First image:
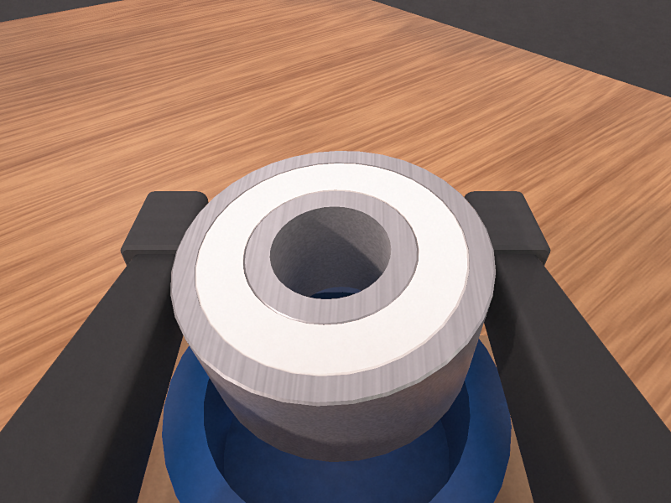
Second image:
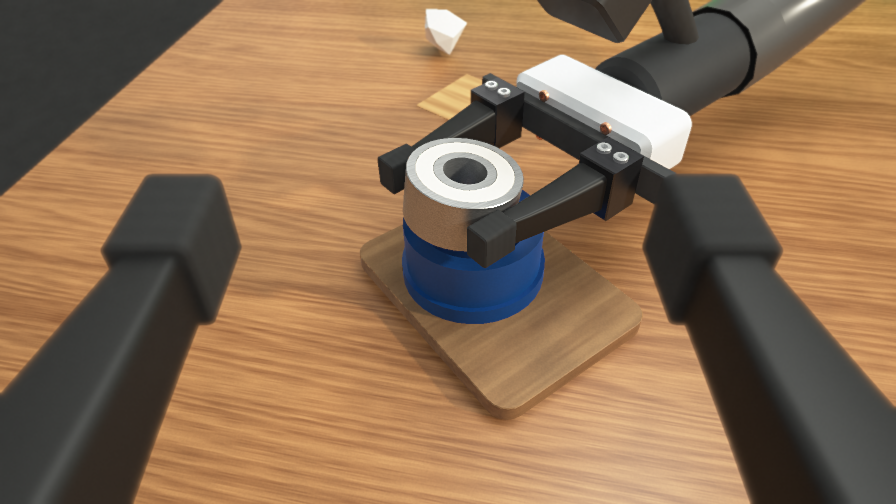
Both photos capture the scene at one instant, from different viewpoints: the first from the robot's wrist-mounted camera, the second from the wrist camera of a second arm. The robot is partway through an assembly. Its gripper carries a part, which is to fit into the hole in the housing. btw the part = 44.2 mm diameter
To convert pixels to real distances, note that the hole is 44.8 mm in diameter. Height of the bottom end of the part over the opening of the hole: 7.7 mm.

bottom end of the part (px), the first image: (339, 326)
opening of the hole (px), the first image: (336, 388)
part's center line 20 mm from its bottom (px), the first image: (330, 251)
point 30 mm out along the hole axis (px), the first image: (337, 263)
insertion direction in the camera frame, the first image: [0.00, 0.73, 0.68]
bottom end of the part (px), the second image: (458, 212)
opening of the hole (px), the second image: (473, 219)
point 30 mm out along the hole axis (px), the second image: (473, 159)
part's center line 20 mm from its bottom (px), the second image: (465, 171)
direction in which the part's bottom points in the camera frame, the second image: [-0.10, 0.72, 0.68]
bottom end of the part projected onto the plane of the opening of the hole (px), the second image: (458, 227)
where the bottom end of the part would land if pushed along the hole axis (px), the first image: (339, 352)
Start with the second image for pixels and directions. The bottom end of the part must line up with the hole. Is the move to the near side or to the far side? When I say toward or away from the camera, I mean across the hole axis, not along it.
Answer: far side
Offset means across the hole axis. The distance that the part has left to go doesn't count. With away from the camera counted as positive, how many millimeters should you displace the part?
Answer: 4.4 mm
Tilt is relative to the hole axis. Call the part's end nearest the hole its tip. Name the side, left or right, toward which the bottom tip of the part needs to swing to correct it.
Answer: right
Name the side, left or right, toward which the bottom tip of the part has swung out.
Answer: left
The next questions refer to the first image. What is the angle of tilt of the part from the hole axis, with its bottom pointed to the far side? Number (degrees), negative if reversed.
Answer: 7
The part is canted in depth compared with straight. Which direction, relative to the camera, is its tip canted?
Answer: Away from the camera
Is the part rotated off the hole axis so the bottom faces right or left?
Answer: right
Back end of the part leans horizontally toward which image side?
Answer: Left
